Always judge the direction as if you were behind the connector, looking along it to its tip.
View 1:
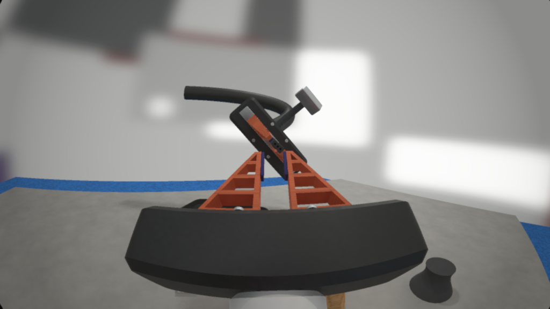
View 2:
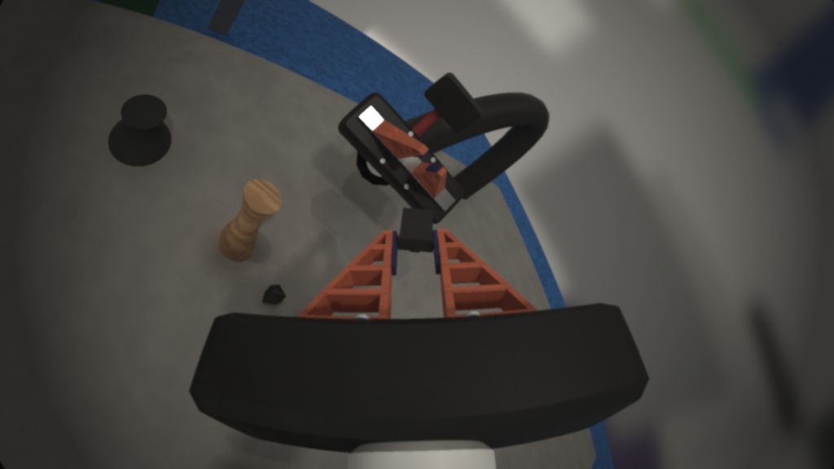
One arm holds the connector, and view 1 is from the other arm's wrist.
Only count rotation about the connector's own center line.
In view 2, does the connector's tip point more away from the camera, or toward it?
Away
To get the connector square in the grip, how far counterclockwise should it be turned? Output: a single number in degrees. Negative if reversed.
6
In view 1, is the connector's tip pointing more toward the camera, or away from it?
Toward
